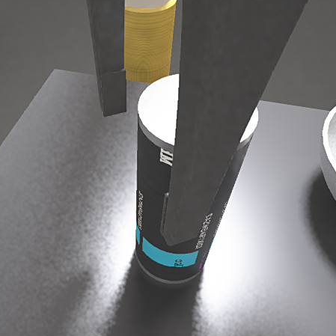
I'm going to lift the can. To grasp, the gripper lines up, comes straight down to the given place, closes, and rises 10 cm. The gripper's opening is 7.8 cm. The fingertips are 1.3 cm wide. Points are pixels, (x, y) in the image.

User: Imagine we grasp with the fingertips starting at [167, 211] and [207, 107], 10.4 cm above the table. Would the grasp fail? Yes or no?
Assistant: No
